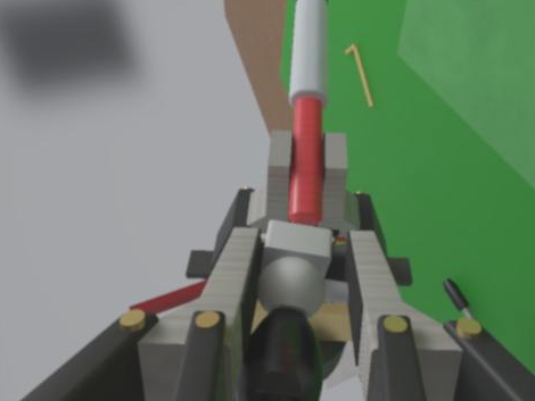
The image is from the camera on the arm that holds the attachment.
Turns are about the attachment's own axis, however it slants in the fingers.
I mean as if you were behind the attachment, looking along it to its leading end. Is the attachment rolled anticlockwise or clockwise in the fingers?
Clockwise
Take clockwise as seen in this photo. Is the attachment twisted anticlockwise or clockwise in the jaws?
Clockwise
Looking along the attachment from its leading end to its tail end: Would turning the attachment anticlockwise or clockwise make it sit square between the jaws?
Clockwise
